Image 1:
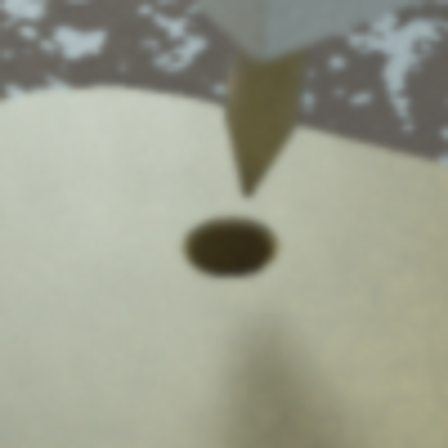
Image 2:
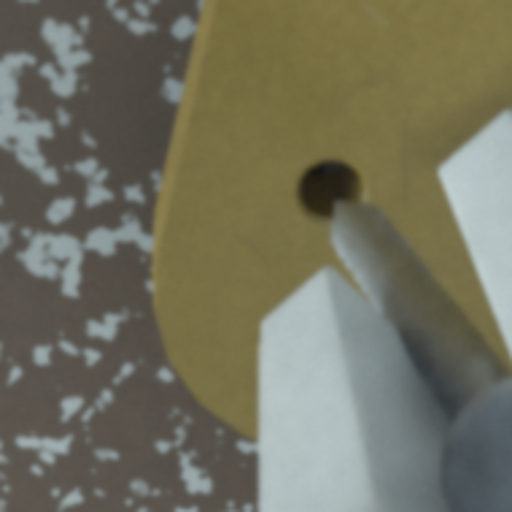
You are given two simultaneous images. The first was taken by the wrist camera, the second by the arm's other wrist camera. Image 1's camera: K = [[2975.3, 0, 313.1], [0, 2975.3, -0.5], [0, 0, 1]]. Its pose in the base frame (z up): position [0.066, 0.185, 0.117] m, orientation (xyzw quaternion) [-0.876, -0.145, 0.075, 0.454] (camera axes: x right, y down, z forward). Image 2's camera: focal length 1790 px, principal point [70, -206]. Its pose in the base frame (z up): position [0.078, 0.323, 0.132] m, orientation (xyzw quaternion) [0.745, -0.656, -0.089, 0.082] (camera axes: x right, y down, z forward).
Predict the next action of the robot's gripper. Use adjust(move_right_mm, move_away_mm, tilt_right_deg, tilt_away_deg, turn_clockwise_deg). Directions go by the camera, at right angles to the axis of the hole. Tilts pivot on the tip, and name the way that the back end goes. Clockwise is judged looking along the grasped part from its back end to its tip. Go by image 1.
adjust(-1.0, 0.3, -7, 8, 0)
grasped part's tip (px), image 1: [247, 194]
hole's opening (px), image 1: [230, 247]
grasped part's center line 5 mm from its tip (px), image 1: [259, 128]
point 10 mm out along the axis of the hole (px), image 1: [227, 98]
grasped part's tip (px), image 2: [339, 204]
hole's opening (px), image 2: [332, 191]
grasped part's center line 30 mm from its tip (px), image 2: [469, 380]
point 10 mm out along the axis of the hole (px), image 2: [349, 260]
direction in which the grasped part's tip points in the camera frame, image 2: [-0.08, -0.08, 0.99]
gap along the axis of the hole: 3.8 mm
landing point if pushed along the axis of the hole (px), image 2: [333, 179]
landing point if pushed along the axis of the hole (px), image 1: [248, 249]
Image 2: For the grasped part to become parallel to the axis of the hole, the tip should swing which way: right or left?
right
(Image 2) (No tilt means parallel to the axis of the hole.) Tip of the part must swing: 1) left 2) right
2
